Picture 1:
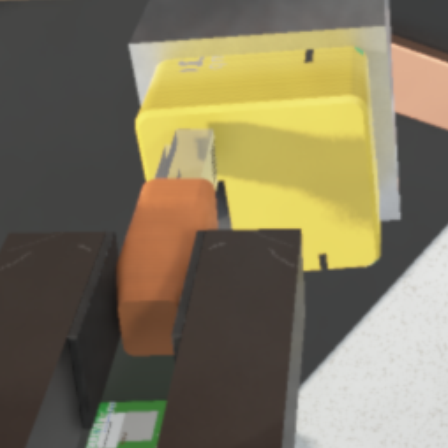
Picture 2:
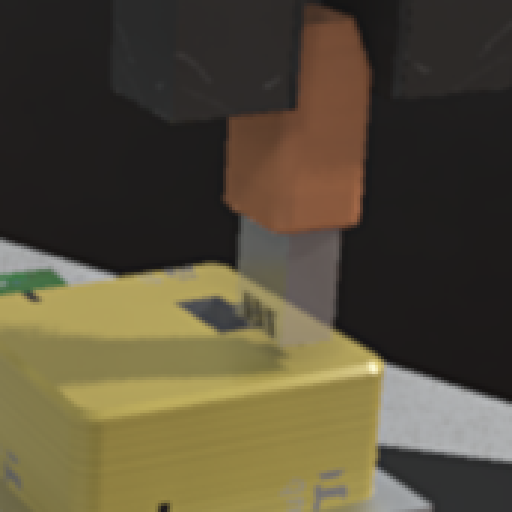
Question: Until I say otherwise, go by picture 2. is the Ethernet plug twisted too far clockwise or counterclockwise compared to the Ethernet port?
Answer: clockwise
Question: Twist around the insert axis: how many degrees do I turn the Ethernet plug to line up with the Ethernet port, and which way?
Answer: 4°, counterclockwise
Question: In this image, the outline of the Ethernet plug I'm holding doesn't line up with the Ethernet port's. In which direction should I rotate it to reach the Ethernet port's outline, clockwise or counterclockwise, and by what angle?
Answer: Counterclockwise, 4°.
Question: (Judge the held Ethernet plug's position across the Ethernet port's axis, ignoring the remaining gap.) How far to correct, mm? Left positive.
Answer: 8 mm
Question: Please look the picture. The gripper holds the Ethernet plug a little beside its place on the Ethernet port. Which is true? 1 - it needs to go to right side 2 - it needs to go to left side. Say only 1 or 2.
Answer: 2
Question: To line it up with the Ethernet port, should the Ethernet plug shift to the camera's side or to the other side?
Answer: the other side
